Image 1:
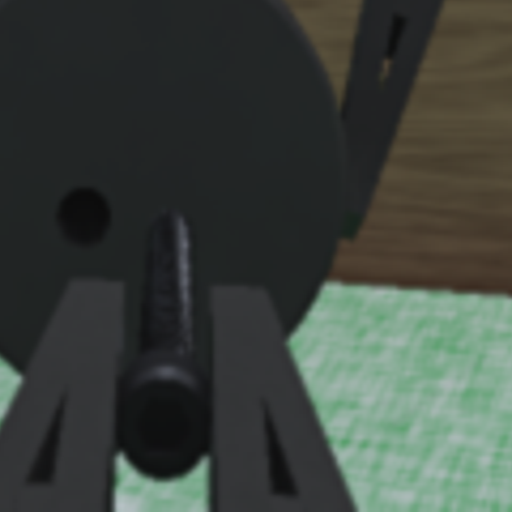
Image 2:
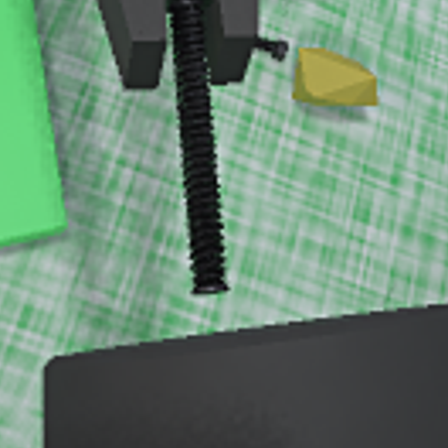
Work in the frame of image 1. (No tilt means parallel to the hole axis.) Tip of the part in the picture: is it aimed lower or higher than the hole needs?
higher
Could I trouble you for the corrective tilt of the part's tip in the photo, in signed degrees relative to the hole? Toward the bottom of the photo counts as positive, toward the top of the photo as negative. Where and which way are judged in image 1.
+3°
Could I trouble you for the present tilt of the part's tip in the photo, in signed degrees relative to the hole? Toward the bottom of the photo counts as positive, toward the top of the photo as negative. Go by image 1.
-3°
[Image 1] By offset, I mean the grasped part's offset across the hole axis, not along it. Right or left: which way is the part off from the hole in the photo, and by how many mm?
Right, 7.9 mm
